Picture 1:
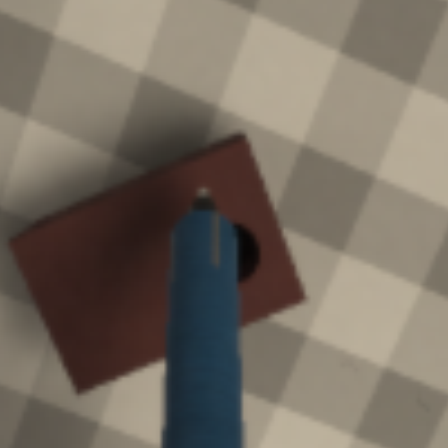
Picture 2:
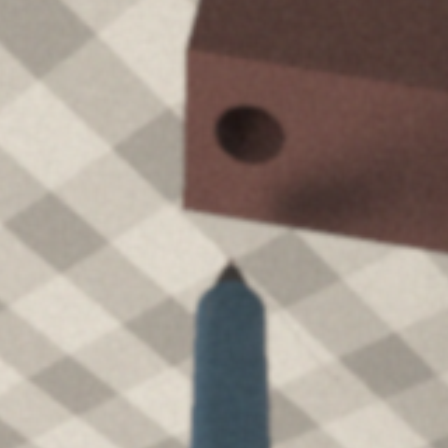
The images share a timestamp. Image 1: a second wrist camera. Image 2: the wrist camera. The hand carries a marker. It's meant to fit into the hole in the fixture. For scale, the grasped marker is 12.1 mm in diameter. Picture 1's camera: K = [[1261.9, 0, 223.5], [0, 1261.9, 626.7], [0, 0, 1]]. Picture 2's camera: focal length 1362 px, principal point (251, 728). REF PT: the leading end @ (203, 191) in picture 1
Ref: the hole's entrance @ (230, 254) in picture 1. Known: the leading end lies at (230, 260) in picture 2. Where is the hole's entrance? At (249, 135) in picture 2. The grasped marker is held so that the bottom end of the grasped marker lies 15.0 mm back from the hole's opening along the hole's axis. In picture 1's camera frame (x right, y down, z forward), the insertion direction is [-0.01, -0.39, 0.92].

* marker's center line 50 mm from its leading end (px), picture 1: (203, 330)
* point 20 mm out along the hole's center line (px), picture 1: (231, 266)
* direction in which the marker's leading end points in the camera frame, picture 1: [-0.01, -0.70, 0.71]
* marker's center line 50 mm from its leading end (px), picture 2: (230, 411)
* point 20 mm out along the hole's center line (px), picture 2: (230, 219)
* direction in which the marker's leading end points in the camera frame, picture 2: [-0.01, -0.70, 0.71]
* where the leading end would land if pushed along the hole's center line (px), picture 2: (244, 199)
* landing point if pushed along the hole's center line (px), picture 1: (204, 185)
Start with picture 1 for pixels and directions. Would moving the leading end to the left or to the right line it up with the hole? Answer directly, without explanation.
right
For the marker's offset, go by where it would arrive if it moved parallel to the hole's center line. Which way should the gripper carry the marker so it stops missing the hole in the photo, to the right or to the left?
It should carry it to the right.
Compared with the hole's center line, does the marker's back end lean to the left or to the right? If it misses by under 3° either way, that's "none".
none
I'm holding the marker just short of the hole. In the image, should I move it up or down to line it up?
down
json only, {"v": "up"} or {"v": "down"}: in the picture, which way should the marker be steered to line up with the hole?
{"v": "down"}
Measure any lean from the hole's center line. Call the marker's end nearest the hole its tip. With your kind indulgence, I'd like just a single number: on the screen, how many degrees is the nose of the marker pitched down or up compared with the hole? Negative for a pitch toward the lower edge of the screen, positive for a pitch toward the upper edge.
+22°
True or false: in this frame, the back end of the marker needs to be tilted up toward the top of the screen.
True
